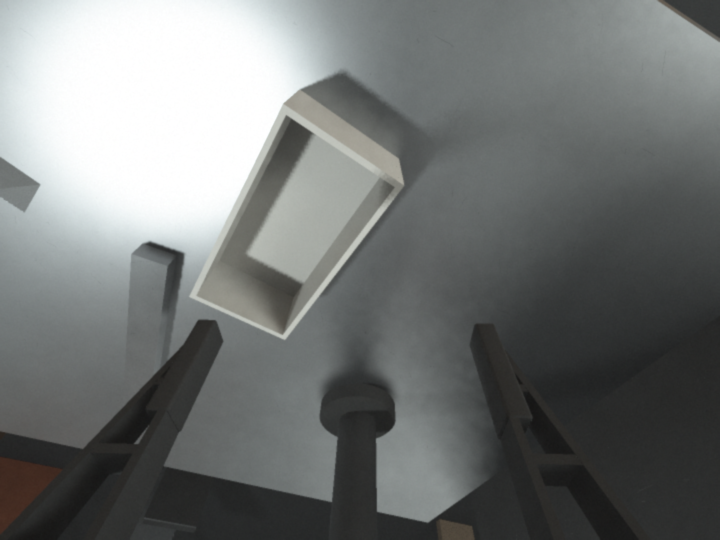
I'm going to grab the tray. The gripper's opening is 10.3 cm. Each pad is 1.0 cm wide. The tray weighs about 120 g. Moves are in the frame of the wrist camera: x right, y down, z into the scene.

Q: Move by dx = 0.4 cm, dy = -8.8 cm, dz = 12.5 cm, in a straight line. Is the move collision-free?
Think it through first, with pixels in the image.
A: Path of the gripper's tip: (344, 332) to (357, 189)
Height above the table: 14.8 cm to -0.5 cm
After 14.6 cm, a finger hits the tray at (287, 185).
Answer: No
